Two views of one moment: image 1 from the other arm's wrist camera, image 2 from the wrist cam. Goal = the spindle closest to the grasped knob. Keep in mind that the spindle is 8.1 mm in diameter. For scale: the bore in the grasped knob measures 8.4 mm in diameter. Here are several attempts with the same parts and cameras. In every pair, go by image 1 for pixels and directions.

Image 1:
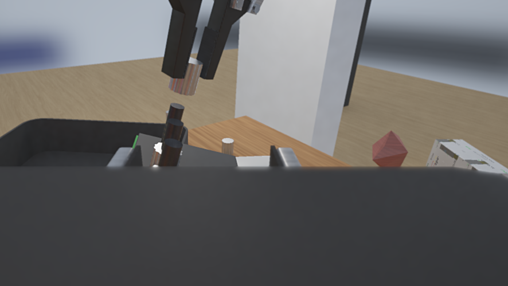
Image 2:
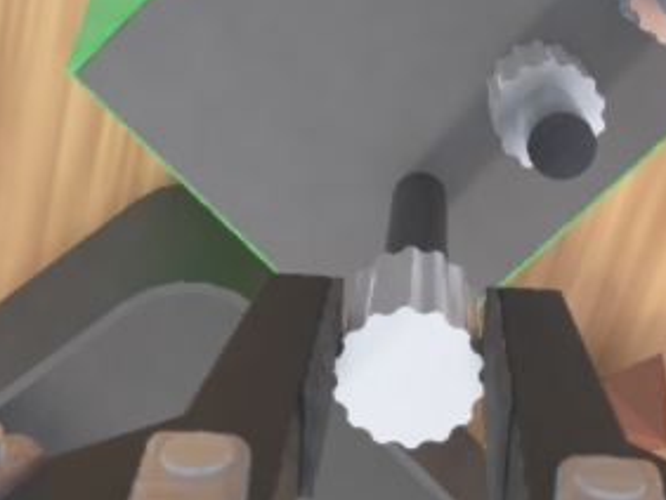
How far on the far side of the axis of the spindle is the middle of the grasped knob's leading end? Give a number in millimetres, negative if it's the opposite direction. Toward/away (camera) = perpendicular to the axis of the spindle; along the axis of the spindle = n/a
0

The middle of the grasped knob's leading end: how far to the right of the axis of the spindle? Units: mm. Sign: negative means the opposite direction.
0

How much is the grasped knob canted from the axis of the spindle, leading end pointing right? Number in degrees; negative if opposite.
0

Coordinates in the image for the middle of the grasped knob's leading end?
[181, 90]

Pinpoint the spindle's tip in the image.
[177, 105]

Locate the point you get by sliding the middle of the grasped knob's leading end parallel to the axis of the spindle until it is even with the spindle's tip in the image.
[177, 105]

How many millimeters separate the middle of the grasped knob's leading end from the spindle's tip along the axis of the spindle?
9 mm

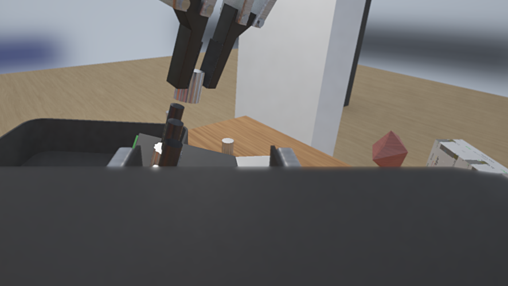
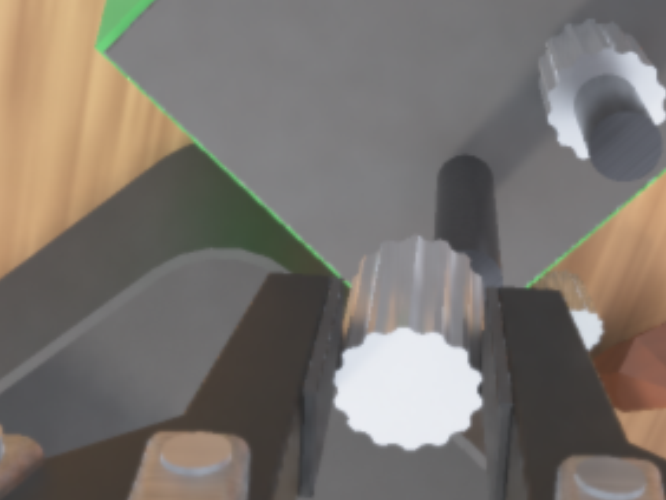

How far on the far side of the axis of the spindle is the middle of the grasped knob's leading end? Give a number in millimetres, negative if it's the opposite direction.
4

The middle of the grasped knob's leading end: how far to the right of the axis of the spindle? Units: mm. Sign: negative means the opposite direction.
4

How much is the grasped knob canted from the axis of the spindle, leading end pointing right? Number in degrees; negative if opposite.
5

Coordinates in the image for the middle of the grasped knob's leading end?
[186, 100]

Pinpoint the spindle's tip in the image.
[177, 105]

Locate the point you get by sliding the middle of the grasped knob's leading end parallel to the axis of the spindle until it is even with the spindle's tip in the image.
[184, 105]

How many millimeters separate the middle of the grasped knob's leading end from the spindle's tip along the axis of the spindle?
3 mm

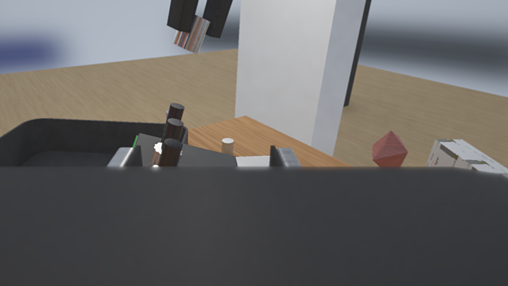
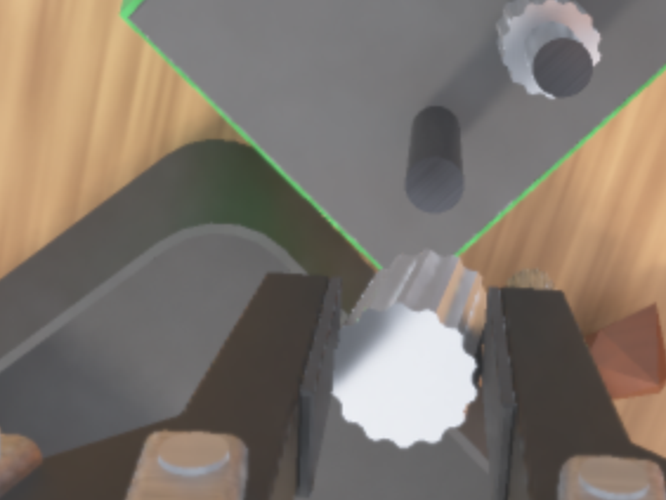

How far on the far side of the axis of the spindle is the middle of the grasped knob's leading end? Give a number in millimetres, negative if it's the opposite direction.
4

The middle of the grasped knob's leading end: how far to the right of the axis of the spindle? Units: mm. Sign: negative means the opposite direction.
-4

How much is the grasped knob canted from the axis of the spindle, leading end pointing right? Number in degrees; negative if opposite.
-7

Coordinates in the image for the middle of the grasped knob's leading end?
[184, 47]

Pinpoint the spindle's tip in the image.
[177, 105]

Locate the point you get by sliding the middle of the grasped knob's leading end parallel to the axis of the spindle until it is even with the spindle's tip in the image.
[171, 101]

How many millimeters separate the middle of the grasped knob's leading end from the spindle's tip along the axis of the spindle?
31 mm
